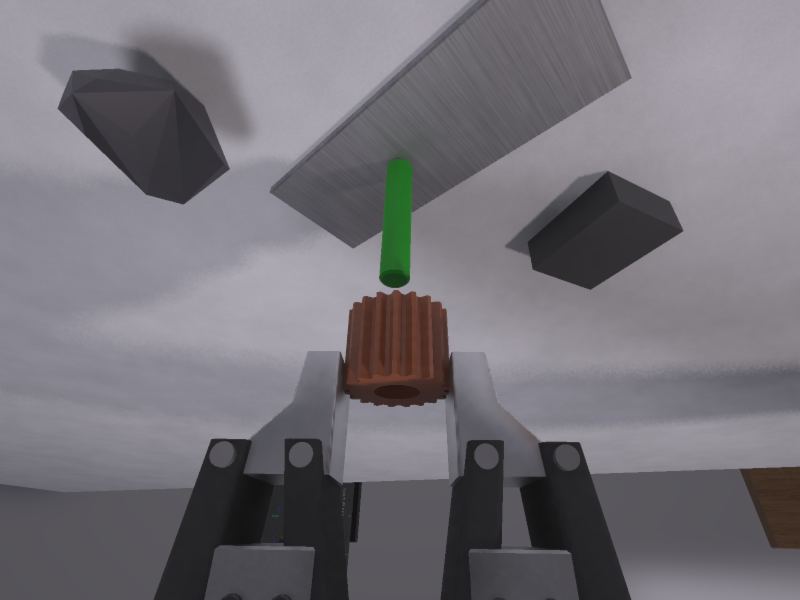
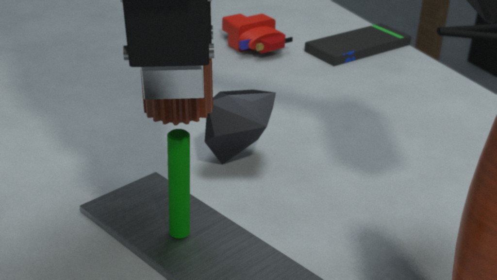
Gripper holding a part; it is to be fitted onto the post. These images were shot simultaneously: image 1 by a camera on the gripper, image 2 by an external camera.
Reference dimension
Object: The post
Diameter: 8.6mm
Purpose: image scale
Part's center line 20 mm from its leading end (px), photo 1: [397, 390]
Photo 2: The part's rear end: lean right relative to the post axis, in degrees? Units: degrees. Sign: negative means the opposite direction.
-2
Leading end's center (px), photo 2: [178, 108]
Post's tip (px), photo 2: [178, 133]
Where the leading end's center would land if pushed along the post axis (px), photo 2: [178, 135]
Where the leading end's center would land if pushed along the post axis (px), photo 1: [399, 280]
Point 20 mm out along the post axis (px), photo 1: [391, 345]
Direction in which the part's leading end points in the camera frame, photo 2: [-0.01, 0.86, 0.51]
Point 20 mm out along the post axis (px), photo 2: [178, 85]
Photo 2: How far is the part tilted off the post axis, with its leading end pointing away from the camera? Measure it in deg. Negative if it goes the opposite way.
1
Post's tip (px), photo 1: [394, 280]
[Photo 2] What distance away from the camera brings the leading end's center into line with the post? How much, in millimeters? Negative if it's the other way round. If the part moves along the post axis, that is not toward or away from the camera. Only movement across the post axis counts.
1.4
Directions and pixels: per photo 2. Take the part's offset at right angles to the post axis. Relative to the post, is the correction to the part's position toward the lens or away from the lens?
Away from the lens
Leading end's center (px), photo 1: [398, 315]
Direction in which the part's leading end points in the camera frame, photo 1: [0.01, -0.86, 0.51]
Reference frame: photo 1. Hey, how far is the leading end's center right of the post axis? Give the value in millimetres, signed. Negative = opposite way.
1.4
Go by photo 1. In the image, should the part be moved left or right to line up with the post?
Left
